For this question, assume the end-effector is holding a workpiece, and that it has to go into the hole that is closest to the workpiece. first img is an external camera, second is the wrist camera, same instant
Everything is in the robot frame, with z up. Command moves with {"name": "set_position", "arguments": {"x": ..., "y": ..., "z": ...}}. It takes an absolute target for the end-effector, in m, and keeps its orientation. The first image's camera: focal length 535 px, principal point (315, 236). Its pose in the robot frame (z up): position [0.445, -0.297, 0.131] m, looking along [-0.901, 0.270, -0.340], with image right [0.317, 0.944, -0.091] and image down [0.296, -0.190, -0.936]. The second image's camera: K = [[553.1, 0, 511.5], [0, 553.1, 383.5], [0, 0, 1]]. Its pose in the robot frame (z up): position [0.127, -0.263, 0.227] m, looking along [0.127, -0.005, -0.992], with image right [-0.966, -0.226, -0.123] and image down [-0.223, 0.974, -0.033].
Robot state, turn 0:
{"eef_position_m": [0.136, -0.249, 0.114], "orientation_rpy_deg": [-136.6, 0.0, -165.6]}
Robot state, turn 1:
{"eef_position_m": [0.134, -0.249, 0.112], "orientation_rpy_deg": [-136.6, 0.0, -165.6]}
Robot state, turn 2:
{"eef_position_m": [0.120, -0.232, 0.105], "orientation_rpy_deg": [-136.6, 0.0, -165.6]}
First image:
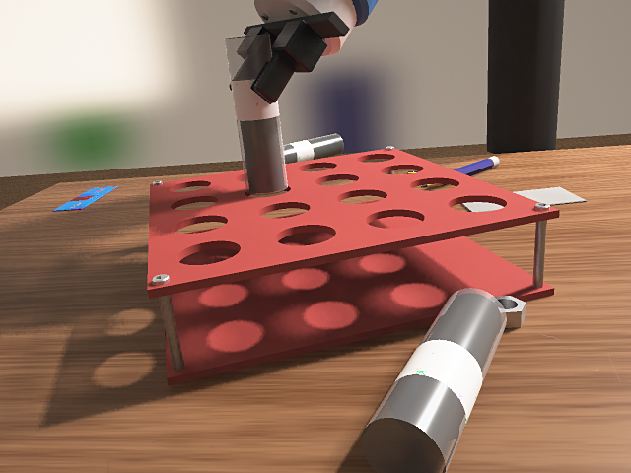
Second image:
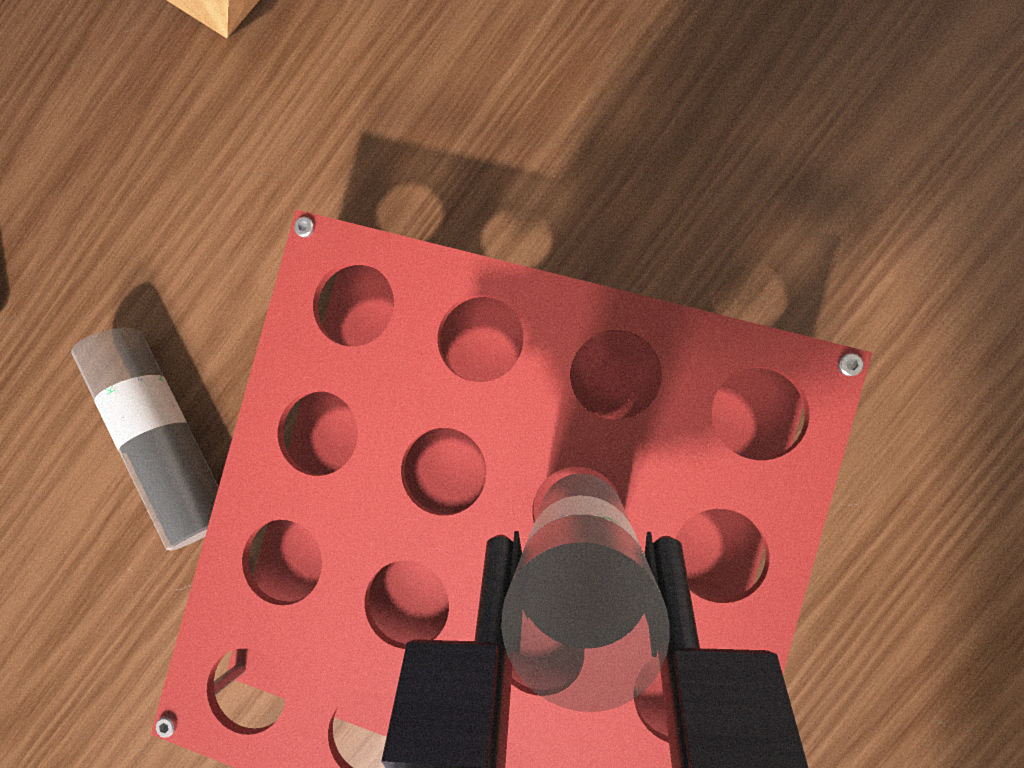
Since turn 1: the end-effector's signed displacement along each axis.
[-0.014, 0.017, -0.007]
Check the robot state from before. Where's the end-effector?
[0.120, -0.232, 0.105]
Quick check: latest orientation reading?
[-136.6, 0.0, -165.6]
